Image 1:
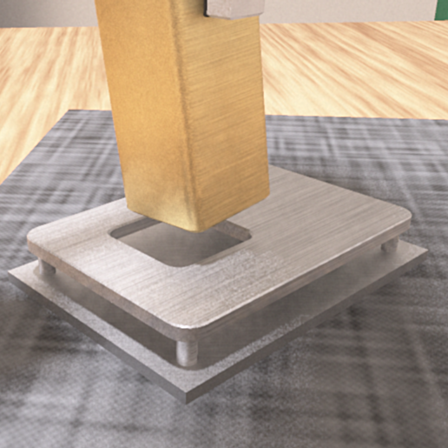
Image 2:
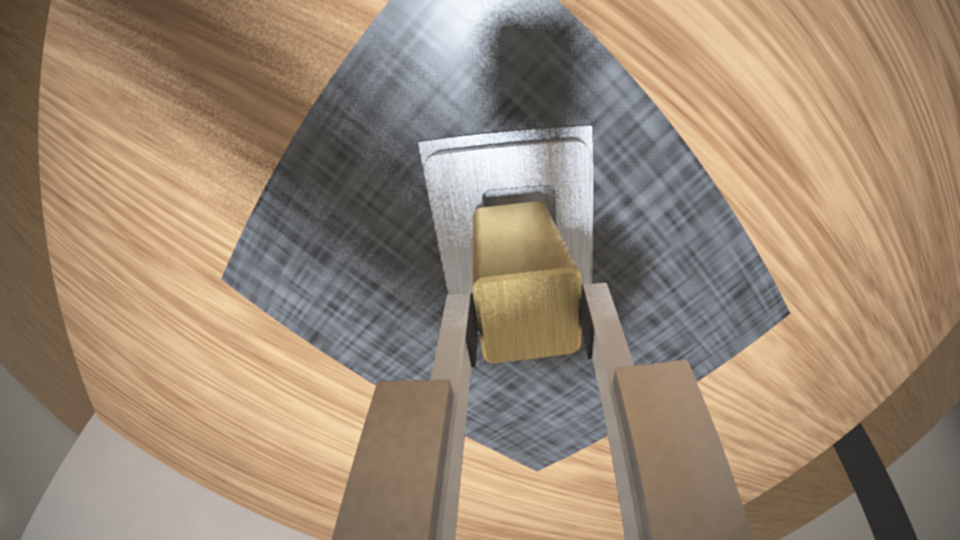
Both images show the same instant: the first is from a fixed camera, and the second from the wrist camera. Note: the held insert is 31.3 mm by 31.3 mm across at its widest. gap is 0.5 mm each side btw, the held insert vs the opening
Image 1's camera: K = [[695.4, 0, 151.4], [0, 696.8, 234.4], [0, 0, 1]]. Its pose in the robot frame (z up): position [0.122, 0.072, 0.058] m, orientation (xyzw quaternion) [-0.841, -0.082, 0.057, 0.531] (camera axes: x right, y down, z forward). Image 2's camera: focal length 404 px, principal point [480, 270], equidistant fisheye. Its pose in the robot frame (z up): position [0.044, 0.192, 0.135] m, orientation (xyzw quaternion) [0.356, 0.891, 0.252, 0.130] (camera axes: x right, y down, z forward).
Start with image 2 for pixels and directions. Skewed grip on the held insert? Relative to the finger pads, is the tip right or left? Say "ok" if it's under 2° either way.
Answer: Left
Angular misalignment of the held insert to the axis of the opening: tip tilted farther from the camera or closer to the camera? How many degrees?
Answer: 5.4° farther
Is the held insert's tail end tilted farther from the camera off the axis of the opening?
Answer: No
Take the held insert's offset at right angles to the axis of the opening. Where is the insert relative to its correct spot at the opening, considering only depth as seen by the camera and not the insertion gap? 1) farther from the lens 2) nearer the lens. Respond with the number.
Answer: 1
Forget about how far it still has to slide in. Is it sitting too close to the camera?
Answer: No
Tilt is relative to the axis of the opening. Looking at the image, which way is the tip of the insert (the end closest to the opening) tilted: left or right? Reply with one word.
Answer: left
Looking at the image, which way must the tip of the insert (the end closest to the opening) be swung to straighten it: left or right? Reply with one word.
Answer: right
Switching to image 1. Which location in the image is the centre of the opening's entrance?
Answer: [180, 232]
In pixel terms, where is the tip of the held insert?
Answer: [198, 203]
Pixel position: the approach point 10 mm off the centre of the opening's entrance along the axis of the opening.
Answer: [180, 201]
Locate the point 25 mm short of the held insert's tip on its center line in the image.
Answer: [188, 119]
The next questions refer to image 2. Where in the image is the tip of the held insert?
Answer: [512, 237]
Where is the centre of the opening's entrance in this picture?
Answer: [521, 221]
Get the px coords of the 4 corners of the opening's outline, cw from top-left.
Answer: [481, 191], [554, 185], [557, 249], [489, 254]
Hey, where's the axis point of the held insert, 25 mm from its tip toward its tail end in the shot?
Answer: [517, 263]
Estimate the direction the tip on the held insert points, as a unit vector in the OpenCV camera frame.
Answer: [-0.02, -0.45, 0.89]
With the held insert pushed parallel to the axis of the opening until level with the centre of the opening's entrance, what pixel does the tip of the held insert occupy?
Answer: [511, 227]
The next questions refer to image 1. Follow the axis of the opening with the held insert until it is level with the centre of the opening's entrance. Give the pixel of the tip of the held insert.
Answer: [197, 235]
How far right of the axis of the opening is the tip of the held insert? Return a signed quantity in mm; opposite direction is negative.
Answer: 5.1
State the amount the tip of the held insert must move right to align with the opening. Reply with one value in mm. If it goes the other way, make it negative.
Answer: -5.1
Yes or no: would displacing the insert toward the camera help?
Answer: No
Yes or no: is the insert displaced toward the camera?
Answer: Yes
